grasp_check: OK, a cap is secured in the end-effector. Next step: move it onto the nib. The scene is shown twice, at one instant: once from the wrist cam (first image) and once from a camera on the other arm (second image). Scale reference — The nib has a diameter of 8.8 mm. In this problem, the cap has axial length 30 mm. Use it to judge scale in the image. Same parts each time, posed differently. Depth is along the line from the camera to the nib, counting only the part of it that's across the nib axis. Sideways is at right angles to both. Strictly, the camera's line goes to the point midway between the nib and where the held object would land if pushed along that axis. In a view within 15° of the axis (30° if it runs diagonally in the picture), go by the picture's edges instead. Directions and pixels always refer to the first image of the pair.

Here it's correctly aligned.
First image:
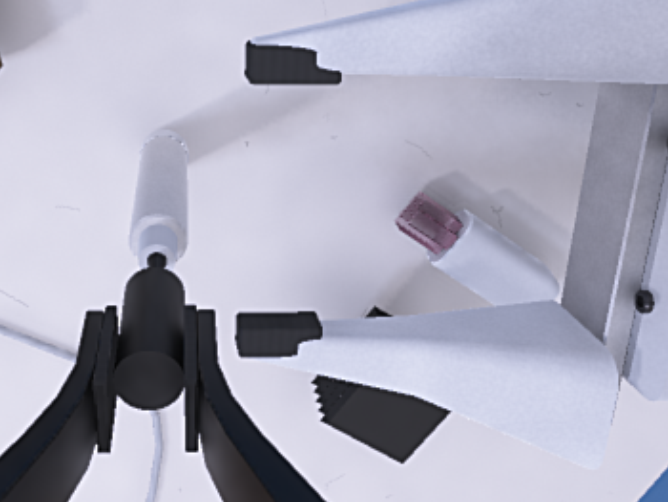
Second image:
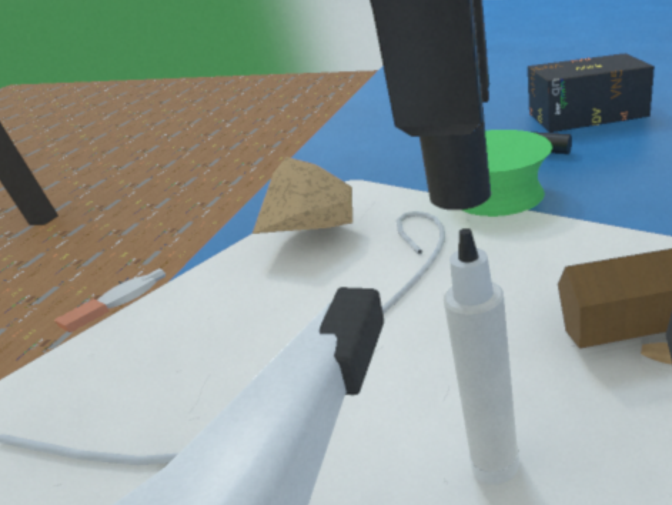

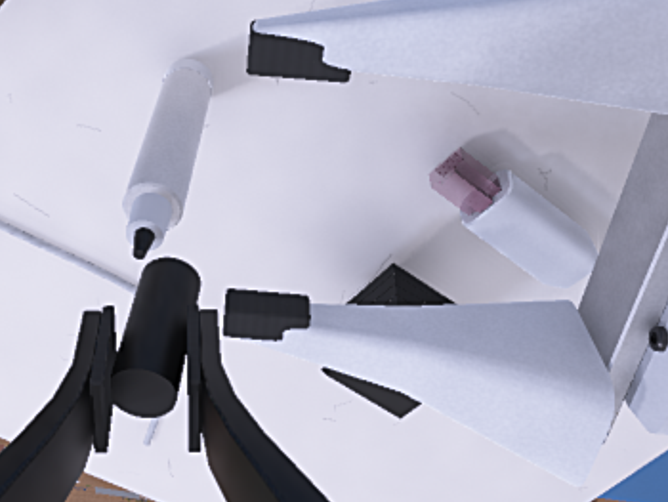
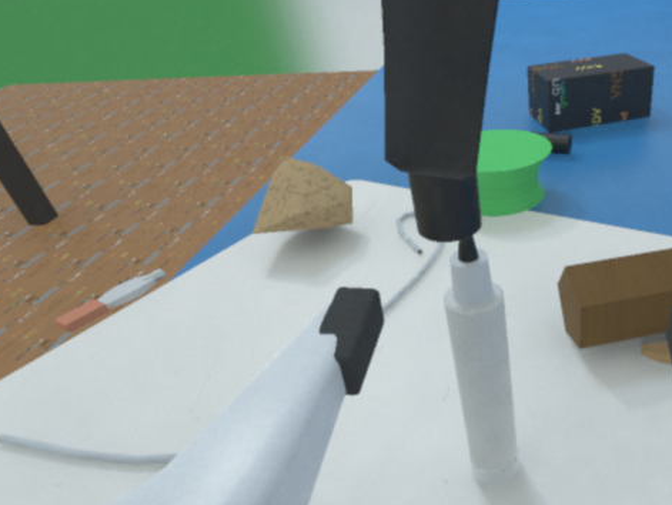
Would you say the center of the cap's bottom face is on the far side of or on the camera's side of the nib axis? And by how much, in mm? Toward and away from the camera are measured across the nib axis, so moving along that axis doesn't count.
0 mm
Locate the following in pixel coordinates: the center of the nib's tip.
(139, 254)

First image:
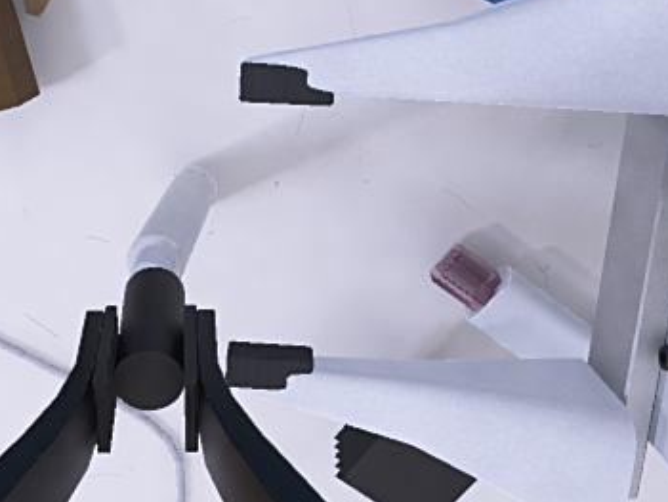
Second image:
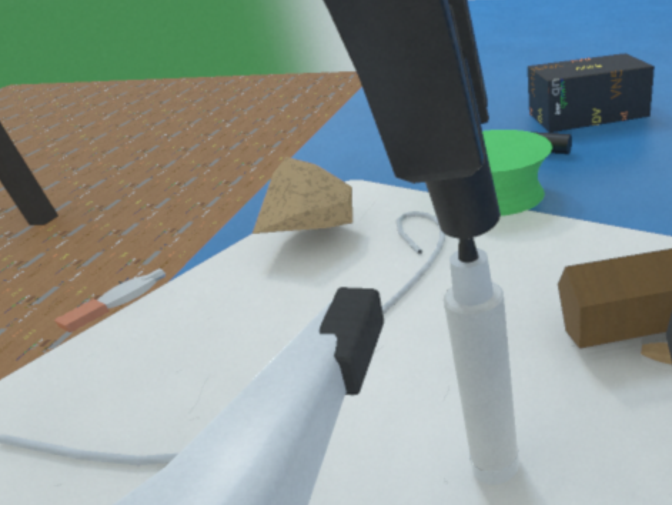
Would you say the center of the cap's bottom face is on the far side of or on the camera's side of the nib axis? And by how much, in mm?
Camera's side, 3 mm
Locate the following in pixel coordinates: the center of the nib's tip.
(140, 291)

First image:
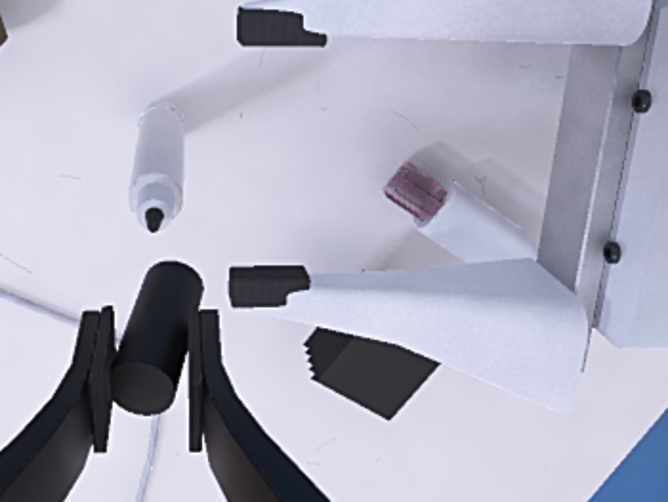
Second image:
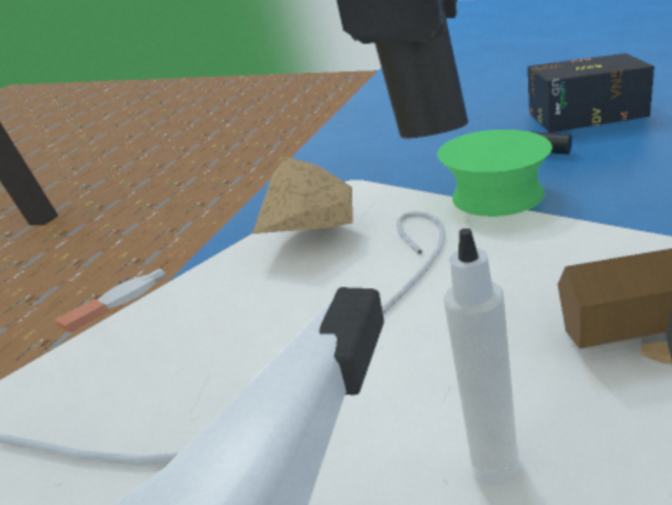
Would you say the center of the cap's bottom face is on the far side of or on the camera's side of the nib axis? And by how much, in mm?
Far side, 2 mm
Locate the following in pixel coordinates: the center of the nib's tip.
(153, 227)

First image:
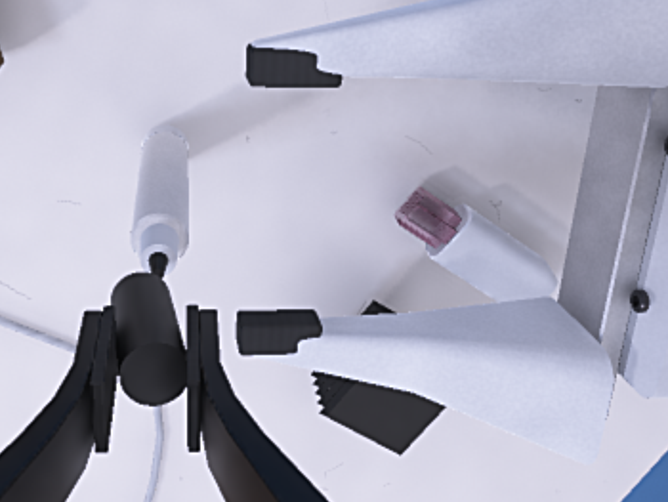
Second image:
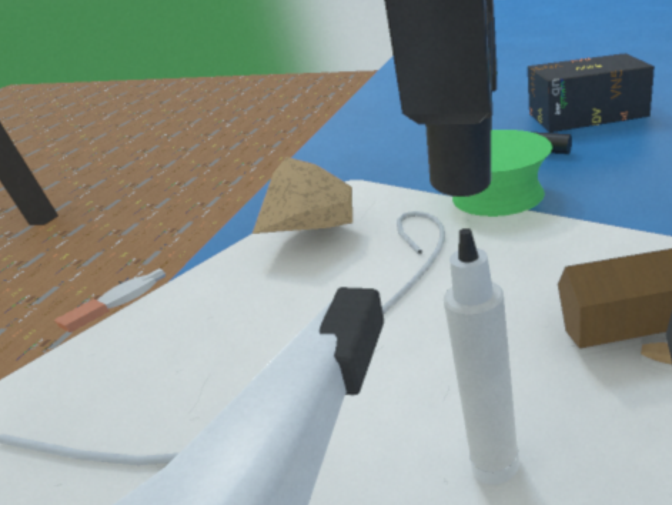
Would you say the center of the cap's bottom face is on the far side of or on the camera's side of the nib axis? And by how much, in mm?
0 mm
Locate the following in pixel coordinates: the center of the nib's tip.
(157, 274)

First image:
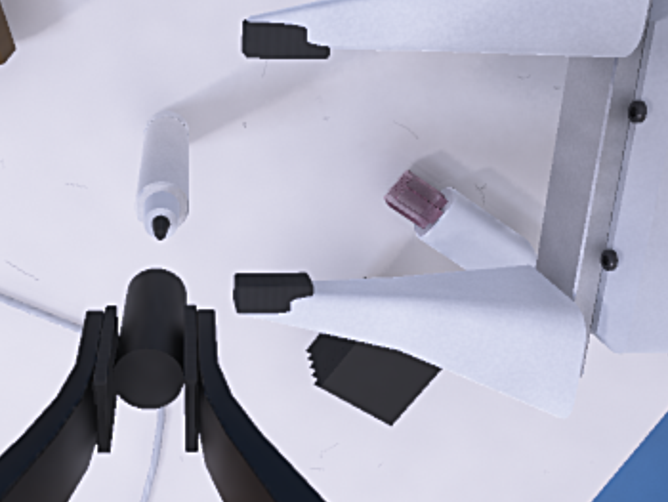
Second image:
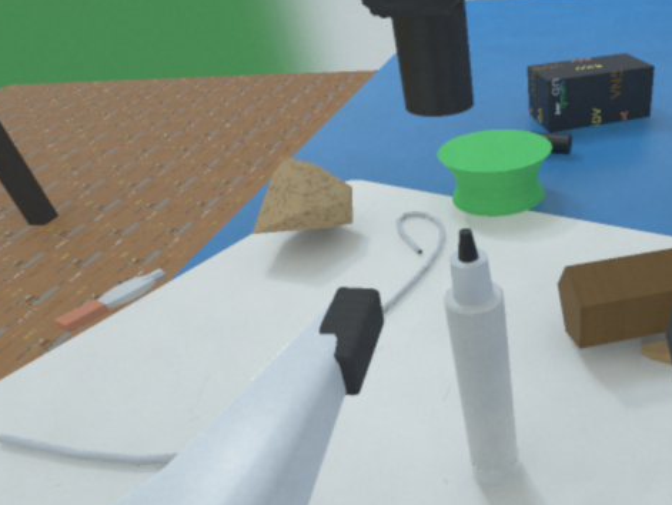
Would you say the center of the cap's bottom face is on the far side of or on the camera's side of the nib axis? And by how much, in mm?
Far side, 2 mm
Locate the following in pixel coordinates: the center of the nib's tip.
(160, 235)
